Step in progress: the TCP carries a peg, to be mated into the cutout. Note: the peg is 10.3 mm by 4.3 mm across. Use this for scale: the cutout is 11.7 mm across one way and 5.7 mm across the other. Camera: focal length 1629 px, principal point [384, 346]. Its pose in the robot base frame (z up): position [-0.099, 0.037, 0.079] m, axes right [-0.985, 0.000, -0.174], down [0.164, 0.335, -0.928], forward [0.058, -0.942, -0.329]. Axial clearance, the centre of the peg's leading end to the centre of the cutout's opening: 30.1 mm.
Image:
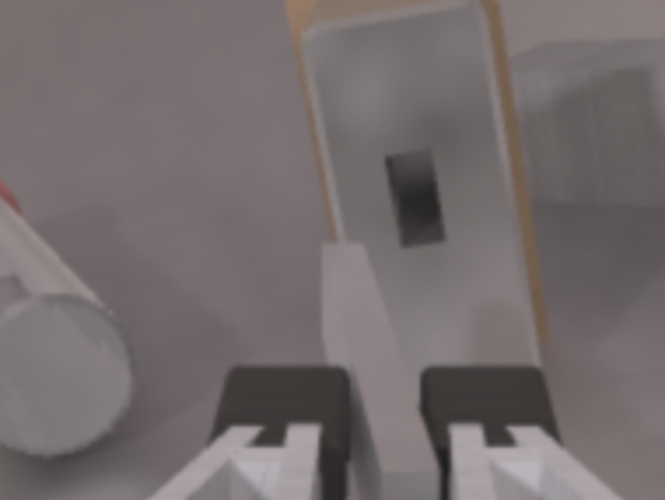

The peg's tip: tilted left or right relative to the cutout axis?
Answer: left
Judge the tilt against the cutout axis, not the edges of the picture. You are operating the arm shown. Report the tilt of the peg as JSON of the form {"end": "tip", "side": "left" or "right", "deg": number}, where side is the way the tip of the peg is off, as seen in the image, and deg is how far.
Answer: {"end": "tip", "side": "left", "deg": 7.0}
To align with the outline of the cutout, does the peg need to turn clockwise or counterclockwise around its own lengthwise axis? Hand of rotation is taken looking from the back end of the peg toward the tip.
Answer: counterclockwise
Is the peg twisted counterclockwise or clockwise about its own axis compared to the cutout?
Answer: clockwise
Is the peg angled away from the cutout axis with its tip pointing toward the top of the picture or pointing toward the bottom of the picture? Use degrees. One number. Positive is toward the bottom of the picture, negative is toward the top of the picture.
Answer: -3.0
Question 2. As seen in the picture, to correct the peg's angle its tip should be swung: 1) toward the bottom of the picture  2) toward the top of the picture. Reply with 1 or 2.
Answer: 1
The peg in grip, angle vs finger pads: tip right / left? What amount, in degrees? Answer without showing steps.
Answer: 7.0° left
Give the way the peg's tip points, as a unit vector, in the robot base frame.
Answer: [0.11, -0.99, 0.07]
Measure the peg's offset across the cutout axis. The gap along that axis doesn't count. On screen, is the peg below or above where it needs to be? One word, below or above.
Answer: below
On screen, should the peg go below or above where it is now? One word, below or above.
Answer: above
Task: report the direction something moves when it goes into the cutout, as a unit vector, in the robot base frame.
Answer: [0.00, -1.00, 0.00]
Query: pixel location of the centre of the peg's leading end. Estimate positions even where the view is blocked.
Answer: [342, 290]
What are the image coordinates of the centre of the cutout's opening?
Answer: [415, 199]
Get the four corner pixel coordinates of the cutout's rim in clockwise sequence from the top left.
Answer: [383, 156], [430, 148], [446, 241], [400, 249]
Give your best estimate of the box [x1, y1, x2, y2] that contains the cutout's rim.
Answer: [383, 148, 446, 249]
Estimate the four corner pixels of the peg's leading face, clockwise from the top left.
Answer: [321, 243], [362, 242], [362, 334], [322, 336]
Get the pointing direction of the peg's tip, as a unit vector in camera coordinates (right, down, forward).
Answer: [-0.12, -0.38, 0.92]
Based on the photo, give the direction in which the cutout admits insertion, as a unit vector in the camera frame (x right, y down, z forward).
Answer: [0.00, -0.33, 0.94]
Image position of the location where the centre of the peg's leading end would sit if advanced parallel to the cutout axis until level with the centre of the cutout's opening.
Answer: [348, 214]
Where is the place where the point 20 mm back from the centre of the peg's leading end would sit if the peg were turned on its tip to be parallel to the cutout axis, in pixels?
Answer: [336, 355]
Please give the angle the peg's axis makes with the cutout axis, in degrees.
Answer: 7.6
